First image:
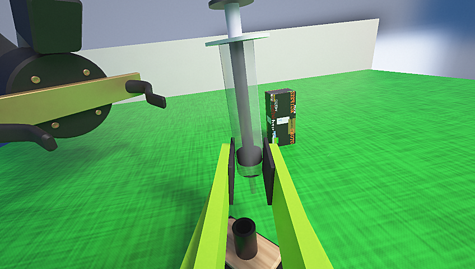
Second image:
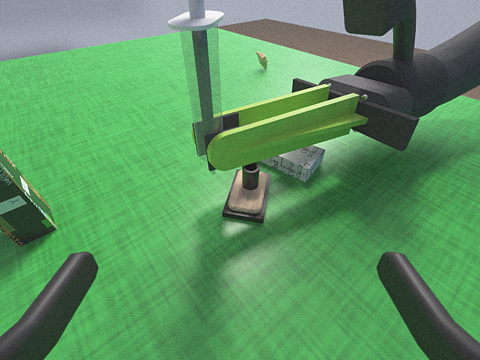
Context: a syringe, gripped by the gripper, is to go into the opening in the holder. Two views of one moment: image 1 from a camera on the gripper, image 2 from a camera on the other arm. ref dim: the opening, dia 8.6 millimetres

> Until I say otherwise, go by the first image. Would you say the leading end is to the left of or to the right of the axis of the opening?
Right

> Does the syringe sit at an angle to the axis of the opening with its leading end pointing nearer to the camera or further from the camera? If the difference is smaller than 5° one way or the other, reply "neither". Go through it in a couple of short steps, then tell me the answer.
If it were straight, the syringe would be seen about 50° from end-on
It's seen about 50° from end-on
Its rear end leans 50 - 50 = 0°
Answer: neither

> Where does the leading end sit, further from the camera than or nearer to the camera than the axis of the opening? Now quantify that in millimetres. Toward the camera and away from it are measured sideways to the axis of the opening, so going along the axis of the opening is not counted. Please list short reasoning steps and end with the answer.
The first image: leading end at (253, 191), opening at (243, 226)
The second image: leading end at (213, 173), opening at (250, 167)
Let g be the gap along the axis, d the offset away from the first image's camera, and s the offset to the right in the first image
s ≈ 7.9 mm
In the first image it looks 19.4 mm out along the axis: 0.66 g + 0.75 d - 0.04 s = 19.4
In the second image it looks -5.3 mm out along the axis: 0.77 g - 0.37 d + 0.53 s = -5.3
Solving: g = 0.2 mm, d = 26.1 mm
Answer: Further, 26.1 mm
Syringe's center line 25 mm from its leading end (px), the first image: (249, 158)
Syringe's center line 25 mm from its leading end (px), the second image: (210, 143)
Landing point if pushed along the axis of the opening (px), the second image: (213, 173)
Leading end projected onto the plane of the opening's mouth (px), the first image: (253, 192)
